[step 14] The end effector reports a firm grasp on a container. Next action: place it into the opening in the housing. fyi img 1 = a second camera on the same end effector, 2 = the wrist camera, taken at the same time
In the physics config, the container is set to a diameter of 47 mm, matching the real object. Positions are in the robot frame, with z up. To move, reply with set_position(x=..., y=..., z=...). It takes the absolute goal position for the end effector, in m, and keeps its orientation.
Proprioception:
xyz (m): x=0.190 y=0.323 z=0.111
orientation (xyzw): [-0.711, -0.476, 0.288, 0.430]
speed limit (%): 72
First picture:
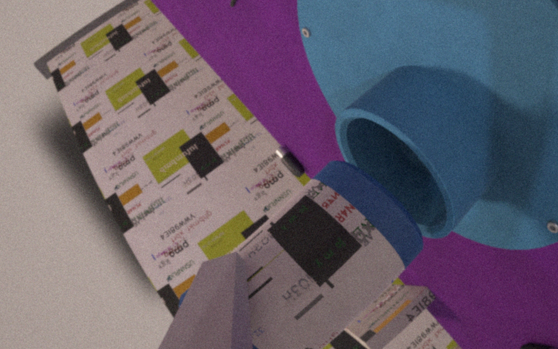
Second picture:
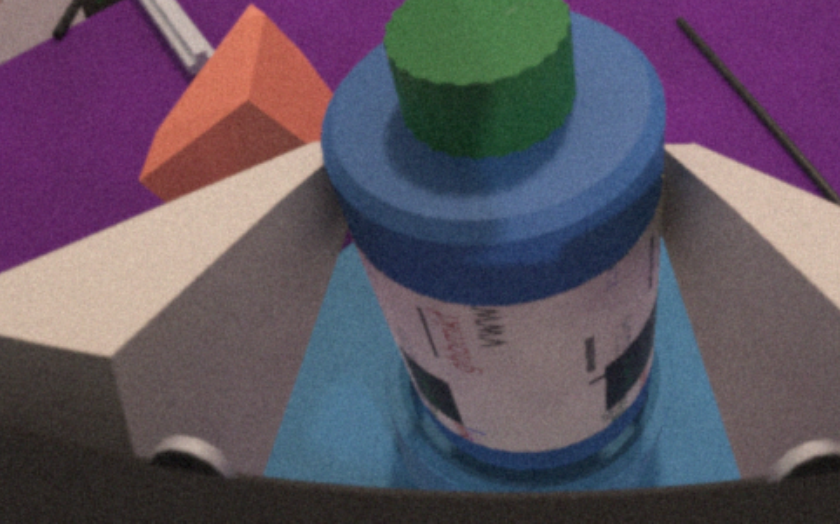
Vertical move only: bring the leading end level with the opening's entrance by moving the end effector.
set_position(x=0.190, y=0.323, z=0.099)
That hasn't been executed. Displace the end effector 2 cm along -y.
set_position(x=0.190, y=0.303, z=0.111)
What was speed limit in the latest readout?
72%
